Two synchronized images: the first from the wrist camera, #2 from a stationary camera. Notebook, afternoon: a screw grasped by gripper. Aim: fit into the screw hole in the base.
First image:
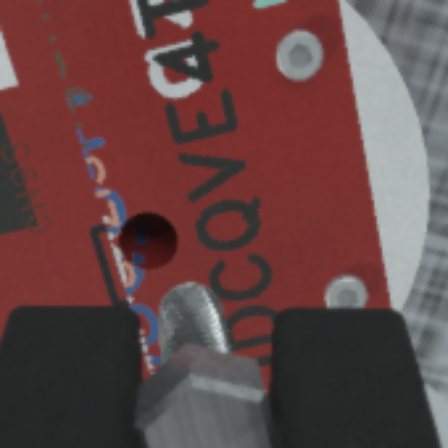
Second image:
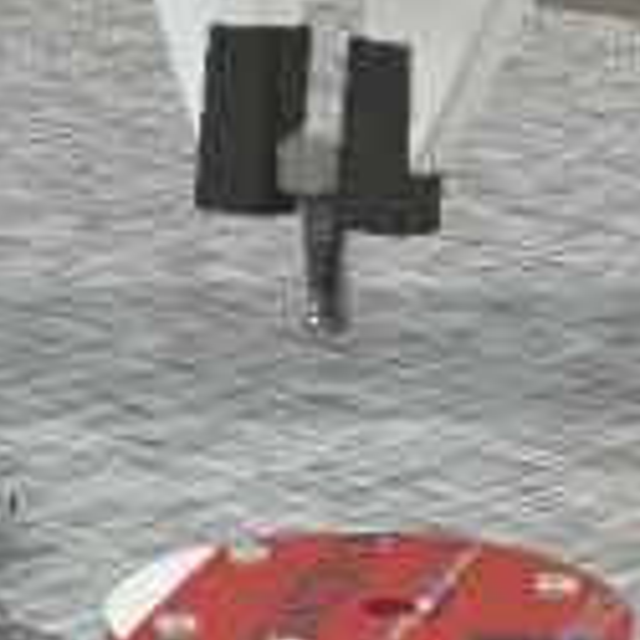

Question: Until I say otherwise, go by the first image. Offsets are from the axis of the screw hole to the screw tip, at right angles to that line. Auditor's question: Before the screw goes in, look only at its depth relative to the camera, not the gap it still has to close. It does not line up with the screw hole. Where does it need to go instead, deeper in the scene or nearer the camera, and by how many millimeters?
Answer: Deeper in the scene, 6.3 mm
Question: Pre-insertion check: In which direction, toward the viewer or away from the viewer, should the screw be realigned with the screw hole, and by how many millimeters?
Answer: Away from the viewer, 6.3 mm
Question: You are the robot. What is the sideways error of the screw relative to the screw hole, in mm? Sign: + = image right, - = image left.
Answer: +5.2 mm
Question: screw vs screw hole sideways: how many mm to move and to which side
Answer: 5.2 mm, left
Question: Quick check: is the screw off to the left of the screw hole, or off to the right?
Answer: It's off to the right.
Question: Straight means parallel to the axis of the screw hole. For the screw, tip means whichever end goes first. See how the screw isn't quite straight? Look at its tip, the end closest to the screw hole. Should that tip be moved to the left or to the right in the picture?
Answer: Right
